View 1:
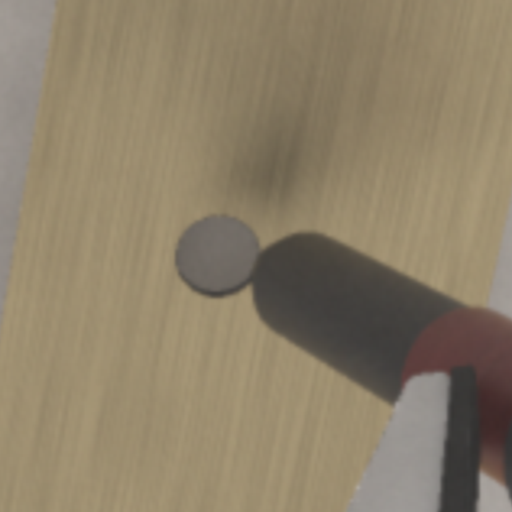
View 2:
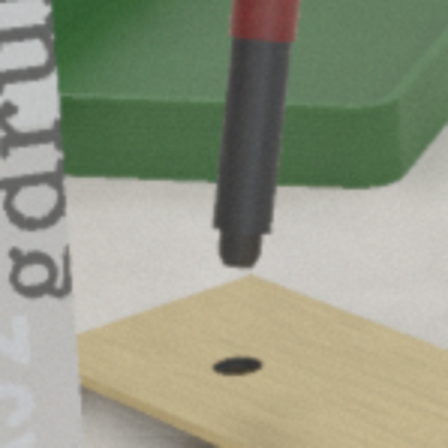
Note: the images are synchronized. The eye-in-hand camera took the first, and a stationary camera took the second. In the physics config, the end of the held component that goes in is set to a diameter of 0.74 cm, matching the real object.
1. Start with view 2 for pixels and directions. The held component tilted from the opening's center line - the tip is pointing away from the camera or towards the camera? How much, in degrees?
towards, 14 degrees
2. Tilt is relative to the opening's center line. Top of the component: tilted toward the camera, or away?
Away
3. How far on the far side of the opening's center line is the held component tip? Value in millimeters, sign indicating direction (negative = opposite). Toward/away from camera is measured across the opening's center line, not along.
5.3
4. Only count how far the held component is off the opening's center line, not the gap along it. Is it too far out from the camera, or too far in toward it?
Too far out from the camera, 5.3 mm.
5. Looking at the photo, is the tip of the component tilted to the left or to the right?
To the left.
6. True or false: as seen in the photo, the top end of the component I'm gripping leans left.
False
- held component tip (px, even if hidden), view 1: x=278, y=271
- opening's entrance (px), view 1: x=218, y=256
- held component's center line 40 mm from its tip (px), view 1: x=474, y=381
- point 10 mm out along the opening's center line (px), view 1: x=225, y=284
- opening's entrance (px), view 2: x=237, y=366
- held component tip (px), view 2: x=237, y=266
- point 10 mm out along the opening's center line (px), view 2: x=234, y=310
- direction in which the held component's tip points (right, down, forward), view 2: [-0.10, 0.99, -0.04]
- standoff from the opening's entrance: 15.7 mm
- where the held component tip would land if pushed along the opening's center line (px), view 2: x=243, y=353
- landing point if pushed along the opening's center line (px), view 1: x=264, y=229
